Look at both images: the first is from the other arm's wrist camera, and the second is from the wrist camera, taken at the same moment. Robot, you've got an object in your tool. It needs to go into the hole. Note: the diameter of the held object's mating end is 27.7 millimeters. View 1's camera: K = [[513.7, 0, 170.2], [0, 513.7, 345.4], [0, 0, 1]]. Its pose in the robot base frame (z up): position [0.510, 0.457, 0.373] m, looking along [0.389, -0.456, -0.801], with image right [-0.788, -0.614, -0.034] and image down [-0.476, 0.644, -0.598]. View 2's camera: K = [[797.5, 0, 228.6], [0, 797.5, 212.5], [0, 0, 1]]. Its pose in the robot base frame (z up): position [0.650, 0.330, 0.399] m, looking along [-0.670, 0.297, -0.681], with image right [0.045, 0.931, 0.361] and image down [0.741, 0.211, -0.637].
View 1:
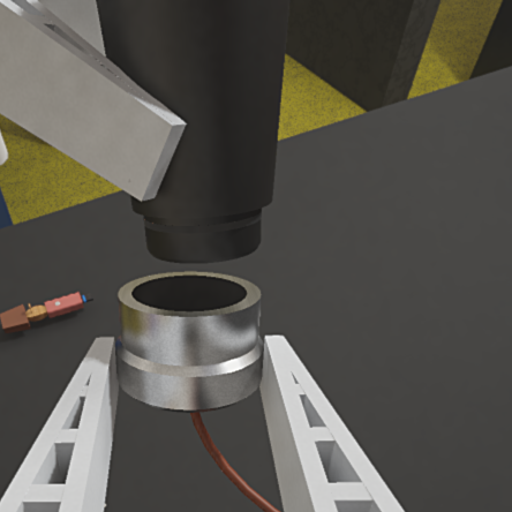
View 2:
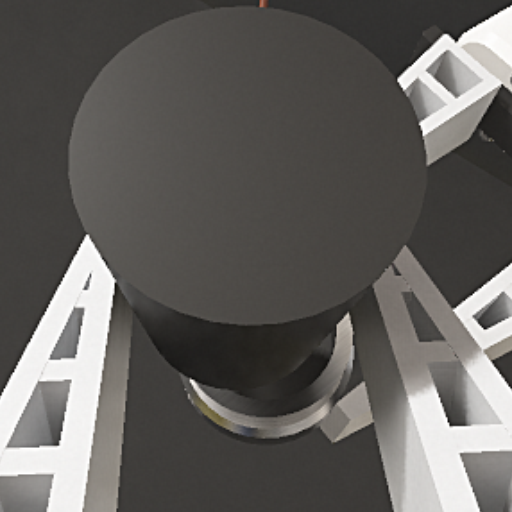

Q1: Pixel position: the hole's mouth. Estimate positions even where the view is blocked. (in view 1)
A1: (189, 291)
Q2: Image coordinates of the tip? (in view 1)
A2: (203, 247)
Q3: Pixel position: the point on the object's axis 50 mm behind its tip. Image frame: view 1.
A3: (192, 4)
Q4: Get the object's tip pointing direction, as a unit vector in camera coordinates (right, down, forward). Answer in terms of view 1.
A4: [0.07, 0.90, 0.43]
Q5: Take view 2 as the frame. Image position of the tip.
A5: (233, 313)
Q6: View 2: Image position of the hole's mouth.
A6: (265, 328)
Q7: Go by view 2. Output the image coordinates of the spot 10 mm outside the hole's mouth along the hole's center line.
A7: (265, 312)
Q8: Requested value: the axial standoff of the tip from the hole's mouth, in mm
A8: 10 mm
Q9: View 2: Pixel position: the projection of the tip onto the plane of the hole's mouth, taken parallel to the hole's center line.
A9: (235, 329)
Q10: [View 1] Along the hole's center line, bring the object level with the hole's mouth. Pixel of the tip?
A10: (203, 285)
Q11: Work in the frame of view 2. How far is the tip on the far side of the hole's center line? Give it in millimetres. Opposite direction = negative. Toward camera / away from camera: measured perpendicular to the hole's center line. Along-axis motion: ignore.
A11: 0
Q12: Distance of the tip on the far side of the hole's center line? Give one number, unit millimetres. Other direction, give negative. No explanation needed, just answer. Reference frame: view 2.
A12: 0
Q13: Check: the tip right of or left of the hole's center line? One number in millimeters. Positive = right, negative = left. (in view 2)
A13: -6
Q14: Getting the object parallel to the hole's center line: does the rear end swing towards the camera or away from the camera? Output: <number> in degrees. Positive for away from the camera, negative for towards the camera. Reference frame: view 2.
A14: 2
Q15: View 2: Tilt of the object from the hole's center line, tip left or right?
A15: Left
